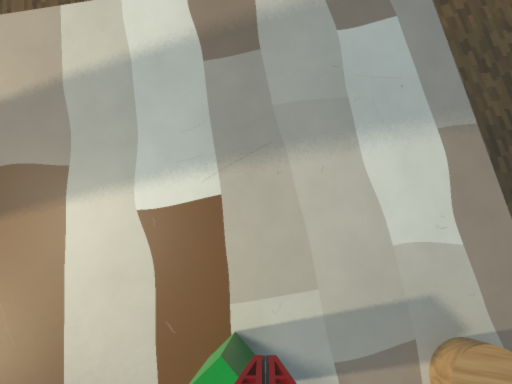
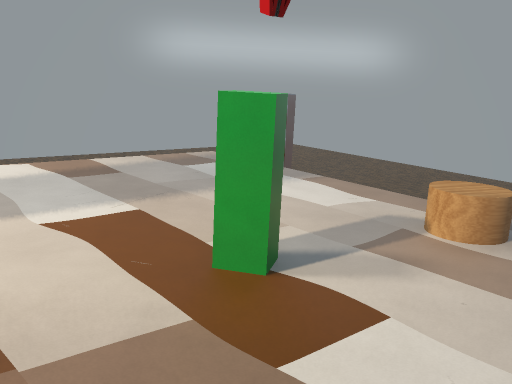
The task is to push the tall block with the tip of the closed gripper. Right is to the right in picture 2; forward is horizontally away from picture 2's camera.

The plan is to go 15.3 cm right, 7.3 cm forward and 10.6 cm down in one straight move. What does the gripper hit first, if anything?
The cylinder
